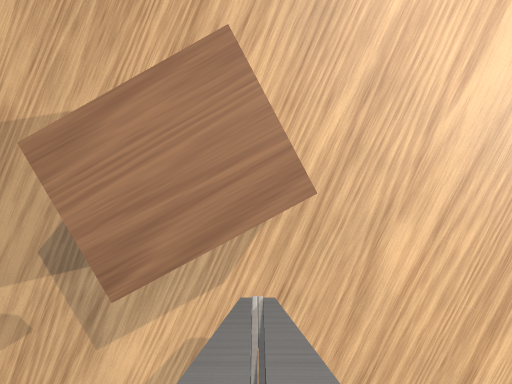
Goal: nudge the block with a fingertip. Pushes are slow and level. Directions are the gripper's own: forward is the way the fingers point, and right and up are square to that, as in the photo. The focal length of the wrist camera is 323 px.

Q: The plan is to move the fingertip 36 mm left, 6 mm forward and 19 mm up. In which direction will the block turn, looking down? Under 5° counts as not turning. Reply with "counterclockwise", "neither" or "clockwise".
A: clockwise

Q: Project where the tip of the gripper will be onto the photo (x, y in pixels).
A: (140, 244)

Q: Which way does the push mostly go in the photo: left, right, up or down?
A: left

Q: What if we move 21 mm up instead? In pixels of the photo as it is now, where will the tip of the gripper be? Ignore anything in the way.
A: (257, 250)

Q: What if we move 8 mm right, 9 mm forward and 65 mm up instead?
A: (287, 87)

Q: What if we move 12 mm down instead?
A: (257, 336)
